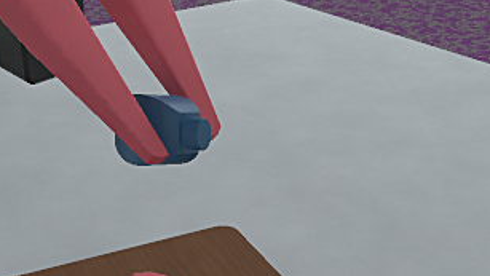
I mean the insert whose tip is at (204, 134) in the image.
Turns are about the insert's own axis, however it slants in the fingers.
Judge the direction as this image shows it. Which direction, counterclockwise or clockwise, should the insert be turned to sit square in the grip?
Counterclockwise
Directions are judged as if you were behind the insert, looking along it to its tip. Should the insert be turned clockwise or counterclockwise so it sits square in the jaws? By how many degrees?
Clockwise, 16.7 degrees
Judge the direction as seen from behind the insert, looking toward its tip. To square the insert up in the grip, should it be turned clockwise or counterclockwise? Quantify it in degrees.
Clockwise, 16.7 degrees
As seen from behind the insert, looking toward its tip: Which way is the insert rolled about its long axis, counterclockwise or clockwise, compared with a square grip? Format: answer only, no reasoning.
Counterclockwise
